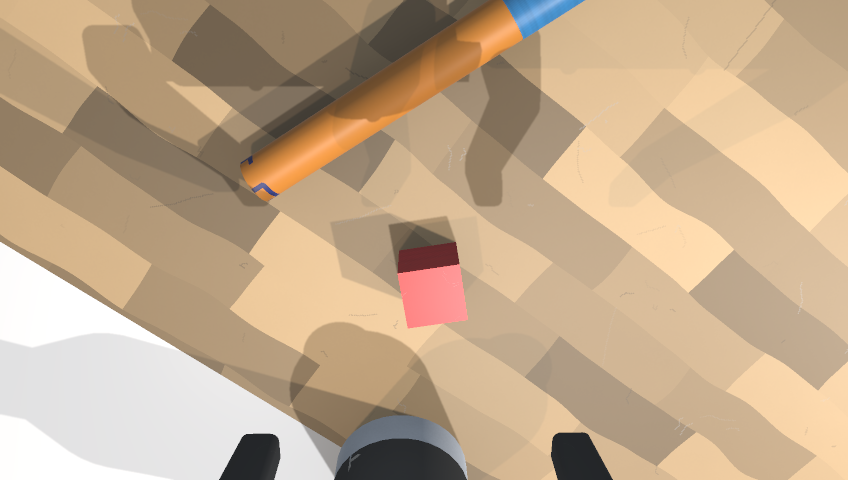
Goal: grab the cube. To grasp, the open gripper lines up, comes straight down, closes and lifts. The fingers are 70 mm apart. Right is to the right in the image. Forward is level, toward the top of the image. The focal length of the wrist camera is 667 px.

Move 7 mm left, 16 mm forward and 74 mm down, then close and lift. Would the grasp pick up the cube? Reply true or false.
true
